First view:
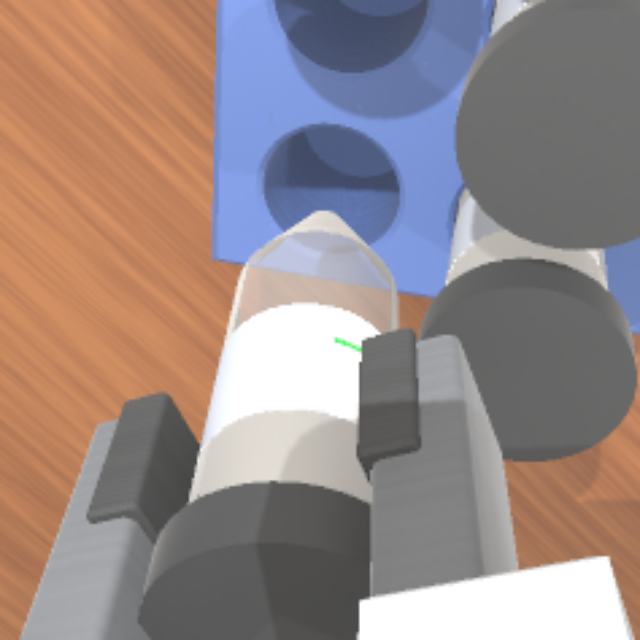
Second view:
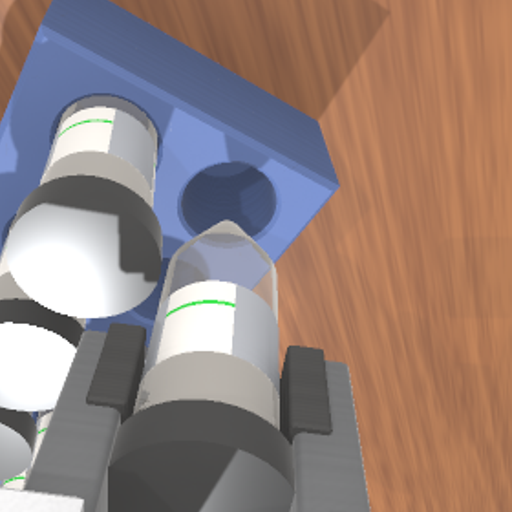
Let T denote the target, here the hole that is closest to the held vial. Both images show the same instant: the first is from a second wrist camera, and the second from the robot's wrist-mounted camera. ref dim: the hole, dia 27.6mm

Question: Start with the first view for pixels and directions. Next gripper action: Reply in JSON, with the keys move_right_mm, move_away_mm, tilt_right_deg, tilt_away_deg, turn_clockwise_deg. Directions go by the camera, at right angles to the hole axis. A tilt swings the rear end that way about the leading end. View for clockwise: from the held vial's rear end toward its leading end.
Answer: {"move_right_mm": -1.4, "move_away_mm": 0.4, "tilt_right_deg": -9, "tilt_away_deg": 0, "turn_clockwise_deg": 0}
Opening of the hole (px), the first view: (329, 195)
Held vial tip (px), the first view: (324, 225)
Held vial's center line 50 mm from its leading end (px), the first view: (305, 406)
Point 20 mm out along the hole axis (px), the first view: (308, 243)
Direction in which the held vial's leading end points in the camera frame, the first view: [0.09, -0.58, 0.81]
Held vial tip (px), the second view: (227, 231)
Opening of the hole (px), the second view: (229, 206)
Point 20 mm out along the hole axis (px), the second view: (233, 249)
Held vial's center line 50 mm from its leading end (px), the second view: (214, 351)
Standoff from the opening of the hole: 13 mm
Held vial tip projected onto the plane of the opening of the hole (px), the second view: (224, 205)
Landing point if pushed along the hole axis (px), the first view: (336, 196)
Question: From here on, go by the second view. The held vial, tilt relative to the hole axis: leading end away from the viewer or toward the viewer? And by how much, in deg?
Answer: Away, 6.7°
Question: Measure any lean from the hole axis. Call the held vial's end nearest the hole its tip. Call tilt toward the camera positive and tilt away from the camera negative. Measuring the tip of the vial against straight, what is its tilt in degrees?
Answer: -6.7°
